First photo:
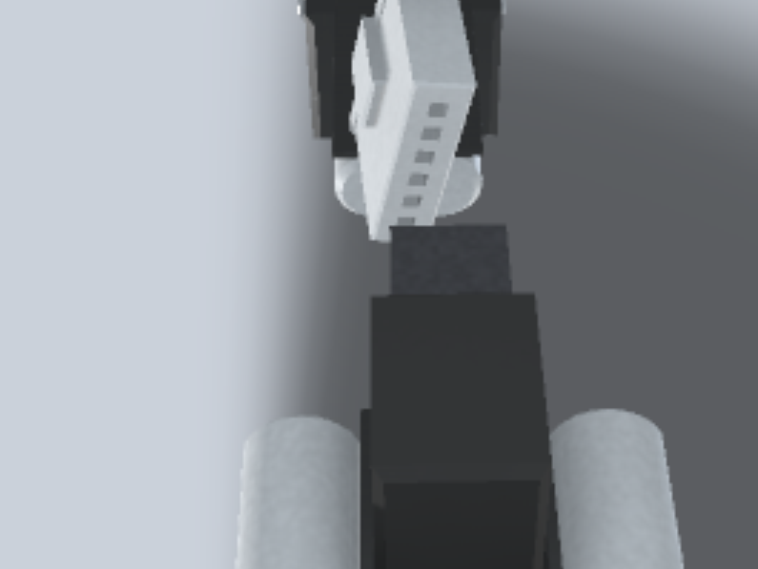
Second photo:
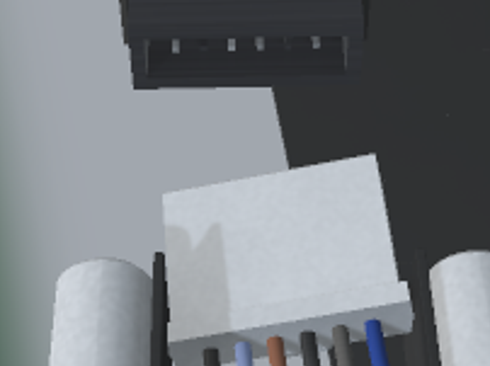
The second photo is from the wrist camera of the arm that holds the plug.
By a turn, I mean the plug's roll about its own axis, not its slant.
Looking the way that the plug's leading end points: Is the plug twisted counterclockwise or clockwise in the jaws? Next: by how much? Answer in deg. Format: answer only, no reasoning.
11° counterclockwise
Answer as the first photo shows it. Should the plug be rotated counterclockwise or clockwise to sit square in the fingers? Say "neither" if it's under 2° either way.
counterclockwise
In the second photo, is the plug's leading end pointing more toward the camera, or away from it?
away
